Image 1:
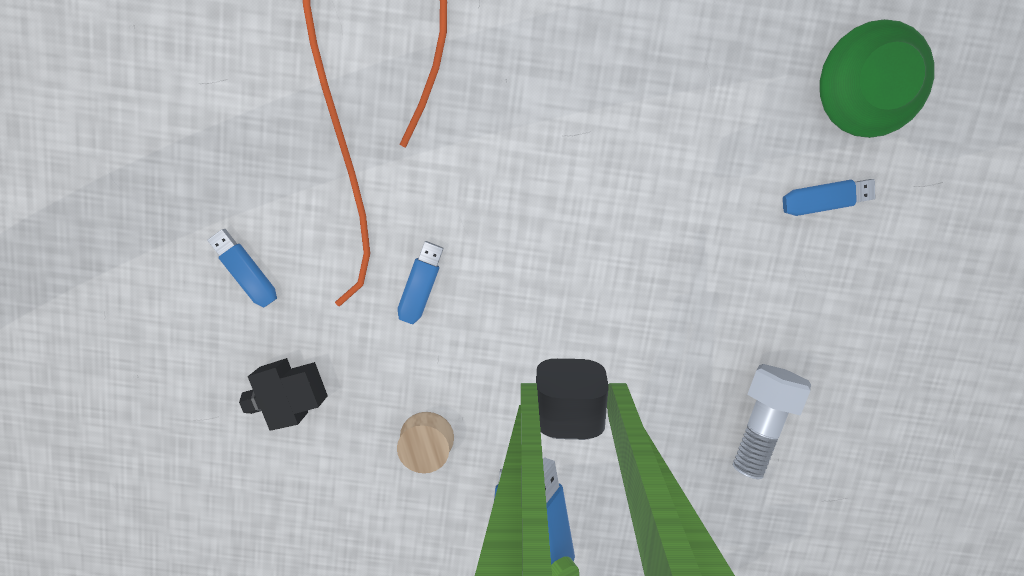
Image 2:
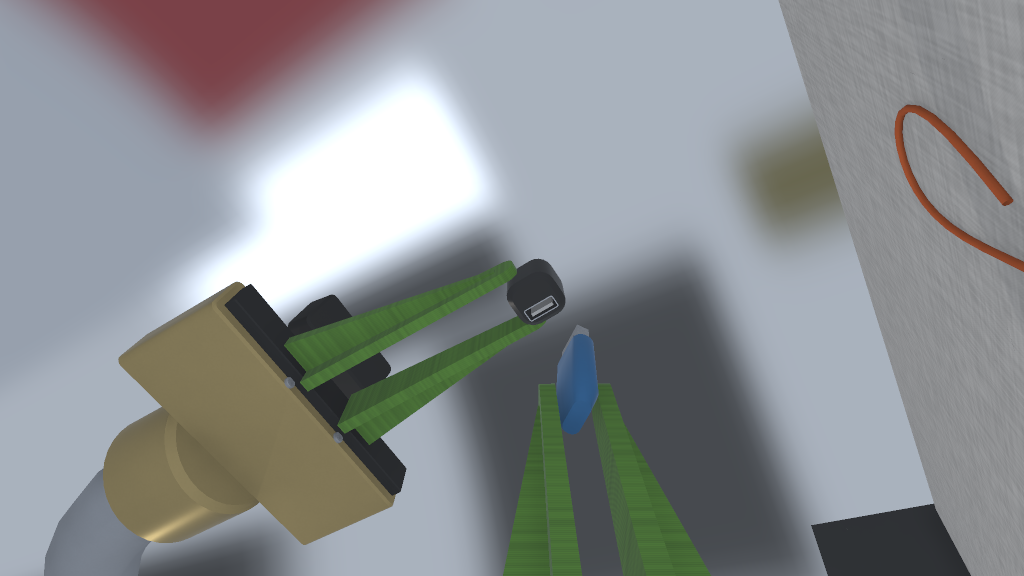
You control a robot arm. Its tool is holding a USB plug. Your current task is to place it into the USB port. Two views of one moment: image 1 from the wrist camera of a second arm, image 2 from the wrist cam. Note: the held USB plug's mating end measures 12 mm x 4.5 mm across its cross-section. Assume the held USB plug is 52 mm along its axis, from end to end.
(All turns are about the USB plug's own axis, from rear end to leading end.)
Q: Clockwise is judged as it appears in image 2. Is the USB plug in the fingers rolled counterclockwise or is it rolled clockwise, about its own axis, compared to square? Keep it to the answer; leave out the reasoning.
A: Clockwise

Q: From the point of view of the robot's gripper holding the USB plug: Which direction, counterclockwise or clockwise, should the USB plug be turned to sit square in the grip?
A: Counterclockwise
